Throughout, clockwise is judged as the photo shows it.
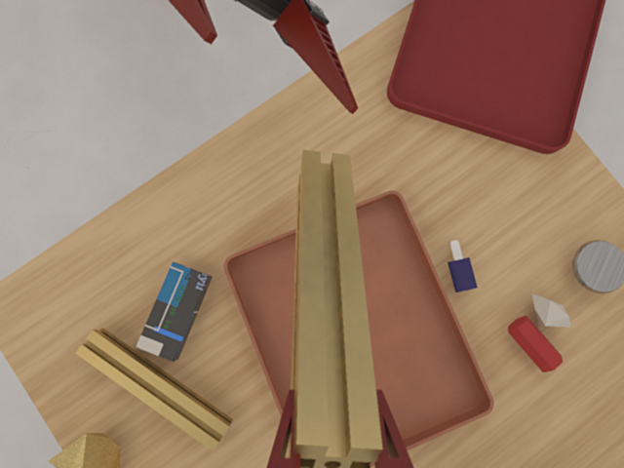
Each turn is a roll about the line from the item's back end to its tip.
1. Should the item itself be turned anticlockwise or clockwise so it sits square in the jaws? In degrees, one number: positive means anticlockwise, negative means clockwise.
8
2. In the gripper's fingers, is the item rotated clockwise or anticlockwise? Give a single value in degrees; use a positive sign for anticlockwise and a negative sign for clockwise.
-8
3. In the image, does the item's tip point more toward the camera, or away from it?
Away
